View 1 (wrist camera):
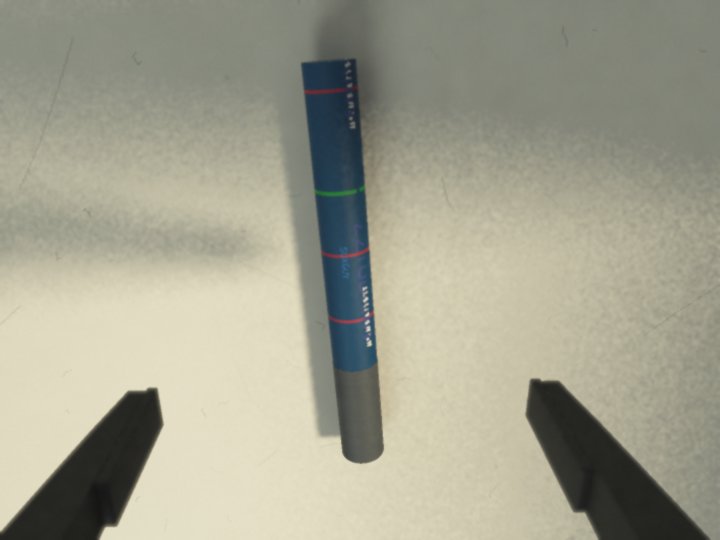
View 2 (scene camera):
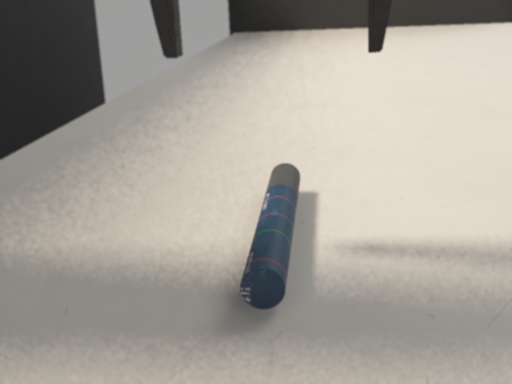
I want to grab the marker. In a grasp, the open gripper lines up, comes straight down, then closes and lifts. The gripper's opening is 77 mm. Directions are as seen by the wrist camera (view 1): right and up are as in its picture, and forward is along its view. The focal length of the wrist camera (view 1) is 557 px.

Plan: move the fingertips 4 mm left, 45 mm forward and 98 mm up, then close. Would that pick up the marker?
No.
